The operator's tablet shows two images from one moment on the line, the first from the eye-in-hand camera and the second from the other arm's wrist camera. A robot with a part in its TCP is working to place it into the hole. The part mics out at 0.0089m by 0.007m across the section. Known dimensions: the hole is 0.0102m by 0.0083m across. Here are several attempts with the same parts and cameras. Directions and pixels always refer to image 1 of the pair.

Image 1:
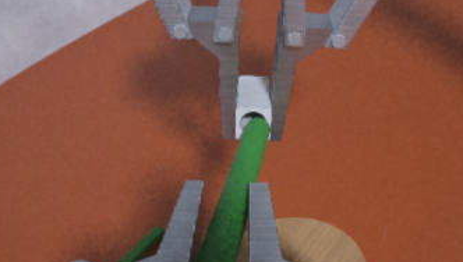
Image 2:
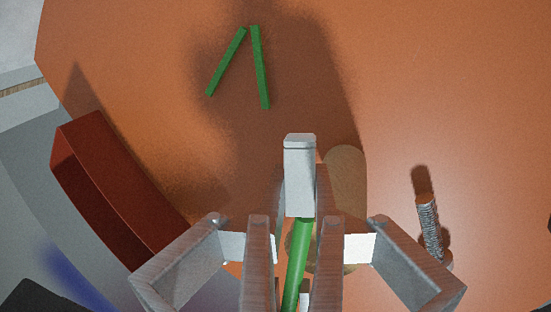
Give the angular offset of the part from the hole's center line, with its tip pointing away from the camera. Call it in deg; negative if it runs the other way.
0
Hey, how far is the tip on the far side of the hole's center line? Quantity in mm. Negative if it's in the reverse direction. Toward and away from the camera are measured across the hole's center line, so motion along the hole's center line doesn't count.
0
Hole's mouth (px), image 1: [253, 124]

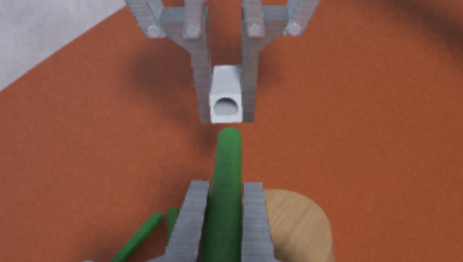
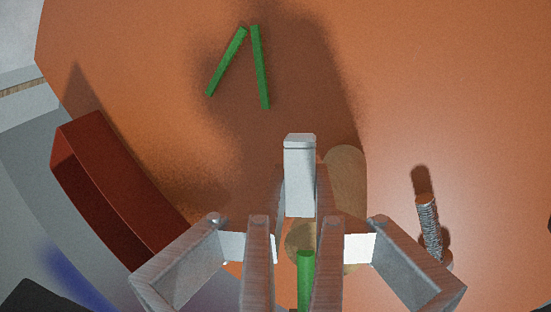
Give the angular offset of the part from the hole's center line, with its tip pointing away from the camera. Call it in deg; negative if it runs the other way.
6
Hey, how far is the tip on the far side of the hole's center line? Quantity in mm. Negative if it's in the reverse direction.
0
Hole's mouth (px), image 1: [226, 108]

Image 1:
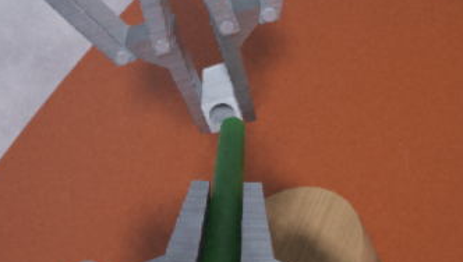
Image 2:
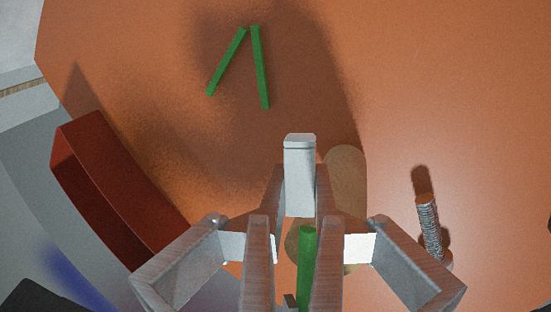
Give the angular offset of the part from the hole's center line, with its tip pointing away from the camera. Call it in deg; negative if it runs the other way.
4
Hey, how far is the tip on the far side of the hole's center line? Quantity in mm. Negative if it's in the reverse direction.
0
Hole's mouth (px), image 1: [222, 115]

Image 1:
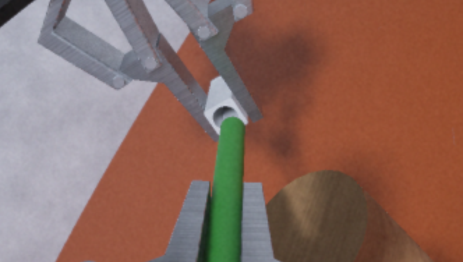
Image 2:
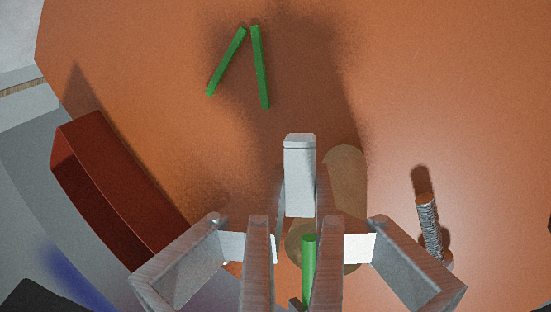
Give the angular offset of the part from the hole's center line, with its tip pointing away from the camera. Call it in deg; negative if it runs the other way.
0
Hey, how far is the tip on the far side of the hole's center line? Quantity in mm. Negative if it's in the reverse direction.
-3
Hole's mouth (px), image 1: [225, 117]

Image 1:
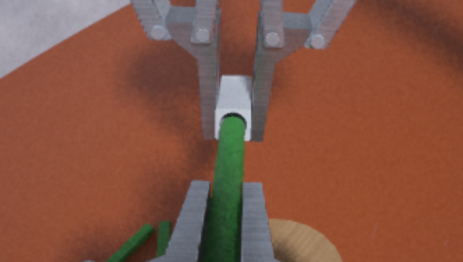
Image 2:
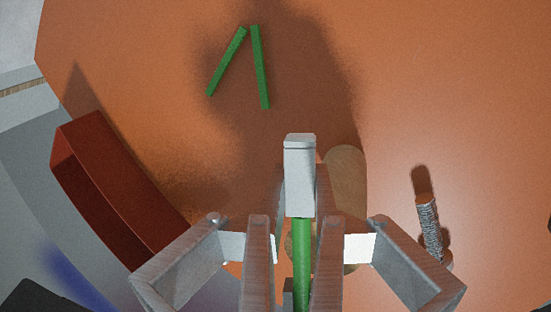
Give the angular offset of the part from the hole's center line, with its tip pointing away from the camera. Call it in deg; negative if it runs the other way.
0
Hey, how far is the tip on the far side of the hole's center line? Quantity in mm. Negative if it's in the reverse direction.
0
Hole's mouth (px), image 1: [233, 124]

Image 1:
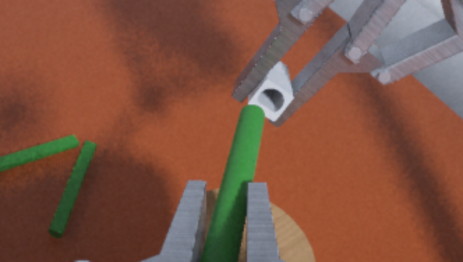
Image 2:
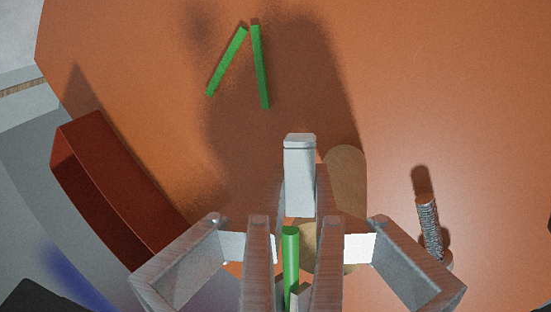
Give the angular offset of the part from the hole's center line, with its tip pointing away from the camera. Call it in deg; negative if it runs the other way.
-7
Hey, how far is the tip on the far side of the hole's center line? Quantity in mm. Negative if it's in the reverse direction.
0
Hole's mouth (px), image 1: [270, 100]
